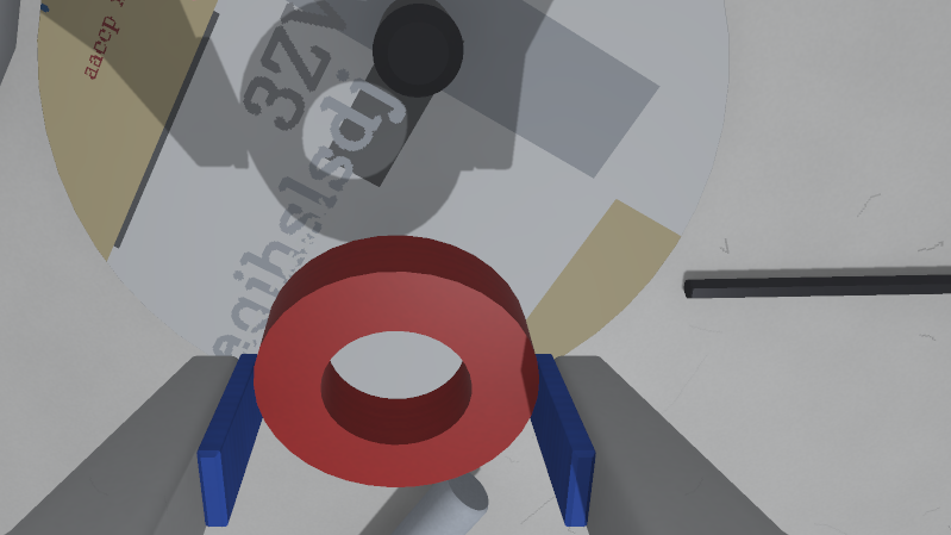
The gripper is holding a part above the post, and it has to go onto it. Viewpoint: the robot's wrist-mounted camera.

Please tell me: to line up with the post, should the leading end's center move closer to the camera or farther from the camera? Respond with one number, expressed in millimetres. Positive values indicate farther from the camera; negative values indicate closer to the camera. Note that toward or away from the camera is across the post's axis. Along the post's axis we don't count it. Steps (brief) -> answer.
Leading end at (396, 347), post at (418, 54)
Gap along the axis ≈ 9.4 mm
Pushed straight on, it lands at (397, 311)
Its miss has a component of 255.9 px farther from the camera
Scale that way ≈ 6.95 px/mm
Offset = 255.9 / 6.95 = 36.8 mm
Answer: -36.8
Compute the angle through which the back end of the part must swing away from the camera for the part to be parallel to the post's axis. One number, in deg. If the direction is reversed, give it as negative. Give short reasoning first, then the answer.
Leading end at (396, 347)
10 mm back along its center line: (396, 400)
If it were straight, that would be at (395, 393)
The difference has a component of 7.7 px farther from the camera
At about 6.83 px/mm, that's 7.7 / 6.83 = 1.1 mm
Its back end leans asin(1.1 / 10) = 6° that way, so its leading end points closer to the camera
Answer: -6
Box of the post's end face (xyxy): [387, 22, 448, 84]
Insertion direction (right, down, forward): [0.01, -0.40, 0.92]
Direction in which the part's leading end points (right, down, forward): [0.00, -0.50, 0.87]
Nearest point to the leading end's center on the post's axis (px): (419, 65)
